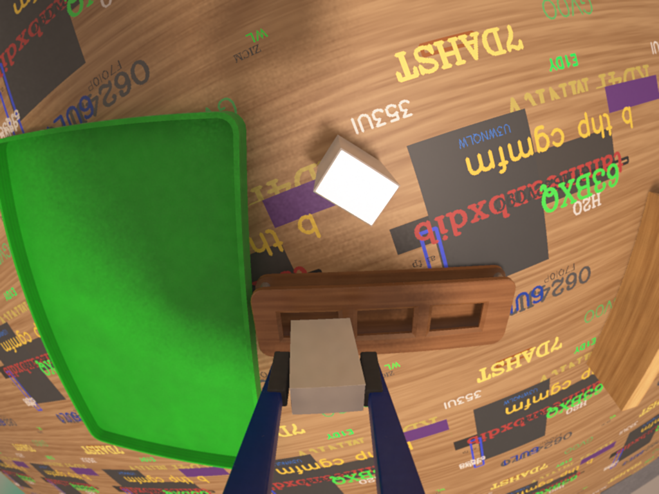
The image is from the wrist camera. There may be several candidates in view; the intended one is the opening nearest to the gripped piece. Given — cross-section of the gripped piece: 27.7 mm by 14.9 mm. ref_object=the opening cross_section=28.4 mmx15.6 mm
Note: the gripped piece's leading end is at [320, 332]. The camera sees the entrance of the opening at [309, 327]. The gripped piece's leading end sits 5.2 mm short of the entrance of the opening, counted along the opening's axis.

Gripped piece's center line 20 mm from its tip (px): [323, 358]
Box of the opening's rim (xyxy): [279, 313, 339, 339]
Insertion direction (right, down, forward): [0.00, -0.40, 0.92]
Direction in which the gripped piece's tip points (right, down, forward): [-0.08, -0.37, 0.93]
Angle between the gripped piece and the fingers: 5 deg
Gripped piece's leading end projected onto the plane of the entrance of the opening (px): [320, 325]
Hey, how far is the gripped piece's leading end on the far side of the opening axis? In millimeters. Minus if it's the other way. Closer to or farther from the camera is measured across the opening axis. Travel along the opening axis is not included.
-1.1
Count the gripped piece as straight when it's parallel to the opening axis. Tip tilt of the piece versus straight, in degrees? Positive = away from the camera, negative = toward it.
+2°
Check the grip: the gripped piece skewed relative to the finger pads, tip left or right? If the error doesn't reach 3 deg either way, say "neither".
Left
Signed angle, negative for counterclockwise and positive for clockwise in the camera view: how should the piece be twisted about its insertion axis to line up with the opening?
-2°
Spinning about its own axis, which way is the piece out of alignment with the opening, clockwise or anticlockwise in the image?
It's out clockwise.
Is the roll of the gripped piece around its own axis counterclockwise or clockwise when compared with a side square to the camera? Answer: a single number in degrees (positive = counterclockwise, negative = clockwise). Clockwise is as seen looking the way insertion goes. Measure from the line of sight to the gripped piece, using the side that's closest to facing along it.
-4
